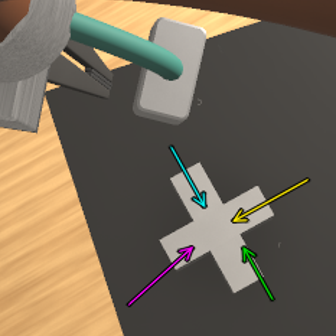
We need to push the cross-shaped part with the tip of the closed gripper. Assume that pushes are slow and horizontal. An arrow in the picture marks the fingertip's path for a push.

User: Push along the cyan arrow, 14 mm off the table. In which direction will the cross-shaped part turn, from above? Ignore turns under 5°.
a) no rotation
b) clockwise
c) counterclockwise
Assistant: a
